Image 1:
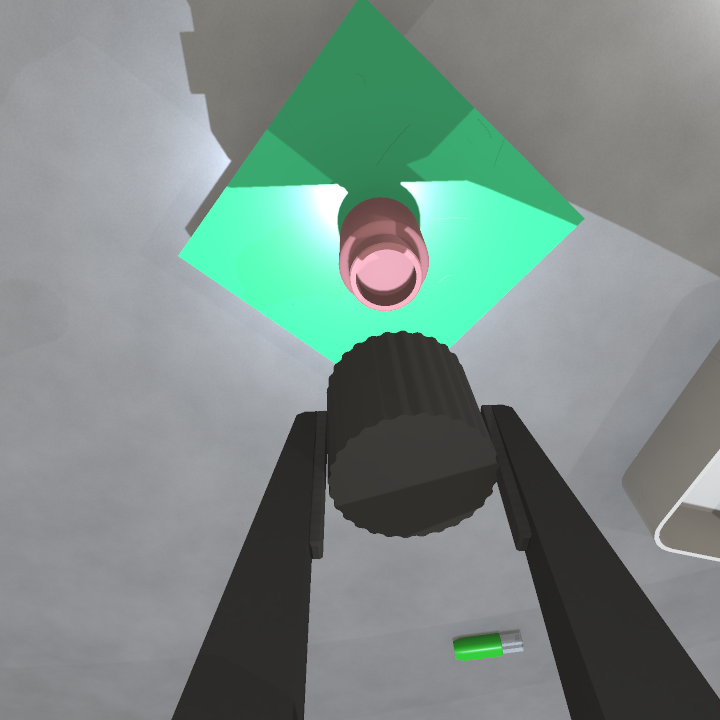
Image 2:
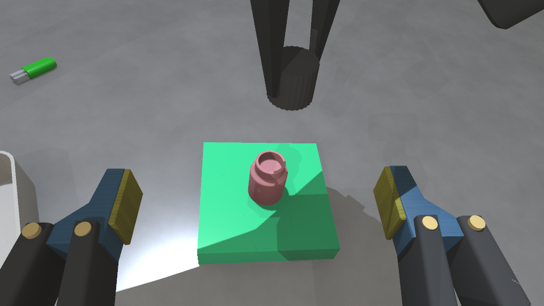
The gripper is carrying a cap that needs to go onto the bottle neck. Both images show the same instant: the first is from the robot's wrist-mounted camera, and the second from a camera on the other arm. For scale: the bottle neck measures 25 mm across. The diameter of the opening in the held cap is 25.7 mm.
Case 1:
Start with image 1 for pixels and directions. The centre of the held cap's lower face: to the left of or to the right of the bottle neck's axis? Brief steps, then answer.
Leading end at (396, 390), bottle neck at (386, 278)
Gap along the axis ≈ 72.3 mm
Pushed straight on, it lands at (380, 267)
Its miss has a component of 4.3 px to the left
Scale that way ≈ 2.99 px/mm
Offset = 4.3 / 2.99 = 1.4 mm
Final answer: Left
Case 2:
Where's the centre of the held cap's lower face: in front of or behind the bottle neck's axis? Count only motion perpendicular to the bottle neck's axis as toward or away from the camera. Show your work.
Image 1: leading end at (396, 390), bottle neck at (386, 278)
Image 2: leading end at (289, 95), bottle neck at (270, 161)
Let g be the gap along the axis, d the offset away from image 1's camera, and s the offset to the right in image 1
s ≈ -1.5 mm
In image 1 it looks 24.3 mm out along the axis: 0.39 g + 0.92 d + 0.01 s = 24.3
In image 2 it looks 45.0 mm out along the axis: 0.63 g + 0.37 d - 0.68 s = 45.0
Solving: g = 72.3 mm, d = -4.2 mm
Final answer: In front
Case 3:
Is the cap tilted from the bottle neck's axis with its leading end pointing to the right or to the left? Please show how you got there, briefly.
Leading end at (396, 390)
20 mm back along its center line: (408, 454)
If it were straight, that would be at (404, 452)
The difference has a component of 3.8 px to the right
At about 5.39 px/mm, that's 3.8 / 5.39 = 0.7 mm
Its back end leans asin(0.7 / 20) = 2° that way, so its leading end points to the left
Final answer: Left
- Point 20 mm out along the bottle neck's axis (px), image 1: (390, 304)
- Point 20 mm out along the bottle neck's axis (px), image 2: (273, 145)
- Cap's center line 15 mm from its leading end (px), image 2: (292, 76)
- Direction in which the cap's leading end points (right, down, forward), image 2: [-0.07, 0.64, 0.77]
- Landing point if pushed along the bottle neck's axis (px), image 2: (275, 163)
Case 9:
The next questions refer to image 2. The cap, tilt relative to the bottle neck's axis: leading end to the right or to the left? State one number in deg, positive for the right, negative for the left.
3
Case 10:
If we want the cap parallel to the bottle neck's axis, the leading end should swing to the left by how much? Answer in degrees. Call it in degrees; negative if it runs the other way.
3
